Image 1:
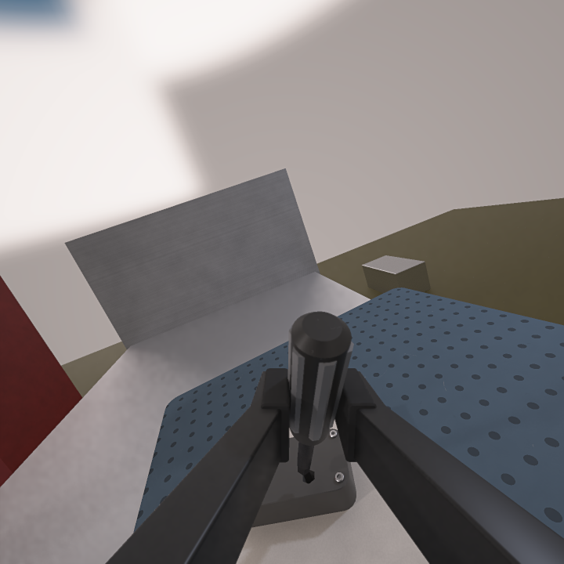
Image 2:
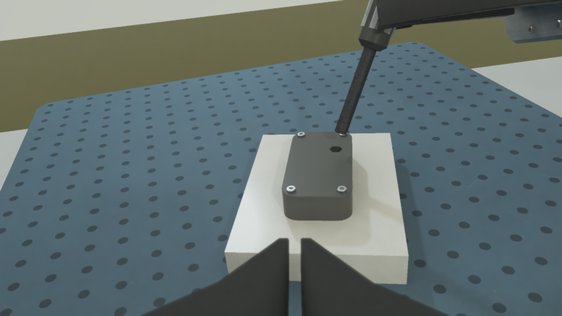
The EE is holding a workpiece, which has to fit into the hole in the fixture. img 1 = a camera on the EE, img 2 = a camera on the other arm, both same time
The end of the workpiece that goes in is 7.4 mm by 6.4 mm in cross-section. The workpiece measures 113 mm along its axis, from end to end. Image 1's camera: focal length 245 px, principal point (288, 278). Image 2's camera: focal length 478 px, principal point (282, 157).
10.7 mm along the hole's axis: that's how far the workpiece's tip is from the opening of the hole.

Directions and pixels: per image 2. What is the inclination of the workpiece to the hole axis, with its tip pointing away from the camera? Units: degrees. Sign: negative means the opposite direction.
-20
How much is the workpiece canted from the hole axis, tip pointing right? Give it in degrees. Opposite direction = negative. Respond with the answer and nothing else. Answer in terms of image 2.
-21
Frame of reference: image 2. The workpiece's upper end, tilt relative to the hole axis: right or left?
right
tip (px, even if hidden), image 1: (303, 467)
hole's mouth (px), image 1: (308, 476)
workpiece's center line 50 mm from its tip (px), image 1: (308, 426)
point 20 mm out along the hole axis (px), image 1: (297, 450)
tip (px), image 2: (340, 133)
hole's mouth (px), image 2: (335, 149)
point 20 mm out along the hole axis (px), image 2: (335, 119)
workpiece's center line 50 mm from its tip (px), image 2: (369, 50)
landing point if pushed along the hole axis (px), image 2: (340, 148)
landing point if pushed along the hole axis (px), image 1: (309, 481)
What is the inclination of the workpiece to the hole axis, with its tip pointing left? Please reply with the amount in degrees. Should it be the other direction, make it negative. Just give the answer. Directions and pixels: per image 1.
10
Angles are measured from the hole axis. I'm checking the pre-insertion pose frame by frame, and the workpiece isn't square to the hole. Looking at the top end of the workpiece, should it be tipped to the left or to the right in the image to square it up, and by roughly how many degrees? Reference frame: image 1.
To the left, about 10°
